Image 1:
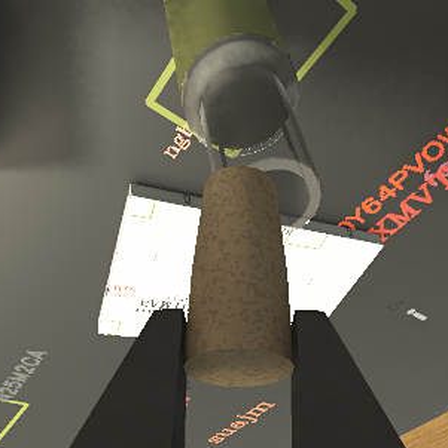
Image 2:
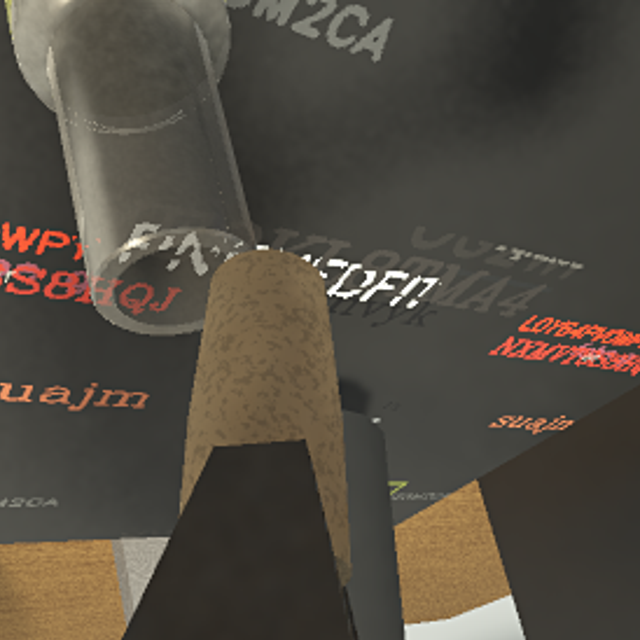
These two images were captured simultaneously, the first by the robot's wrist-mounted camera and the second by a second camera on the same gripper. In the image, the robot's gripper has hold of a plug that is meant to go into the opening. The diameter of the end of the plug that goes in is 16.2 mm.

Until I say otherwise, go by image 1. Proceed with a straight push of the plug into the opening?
Not yet. Tilt the plug's back end 12° right and 9° towards the camera, pivoting on its tip. Shift the plug 5.3 mm right and 12.8 mm away from the camera. Then push it straight in.
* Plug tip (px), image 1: [240, 191]
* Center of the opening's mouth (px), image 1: [271, 203]
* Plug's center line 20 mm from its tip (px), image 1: [239, 288]
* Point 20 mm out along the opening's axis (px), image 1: [292, 272]
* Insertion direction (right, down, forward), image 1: [-0.16, -0.82, 0.55]
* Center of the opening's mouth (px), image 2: [178, 288]
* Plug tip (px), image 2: [267, 291]
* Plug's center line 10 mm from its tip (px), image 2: [266, 365]
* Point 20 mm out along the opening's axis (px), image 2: [209, 431]
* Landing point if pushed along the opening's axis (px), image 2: [250, 223]
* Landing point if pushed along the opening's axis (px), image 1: [232, 161]
